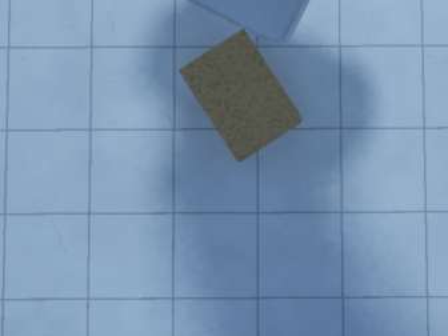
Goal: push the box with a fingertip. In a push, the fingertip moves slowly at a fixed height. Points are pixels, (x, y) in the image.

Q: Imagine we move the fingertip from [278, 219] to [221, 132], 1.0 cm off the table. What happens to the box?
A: It slides, and turns clockwise by about 30° (seen from above).
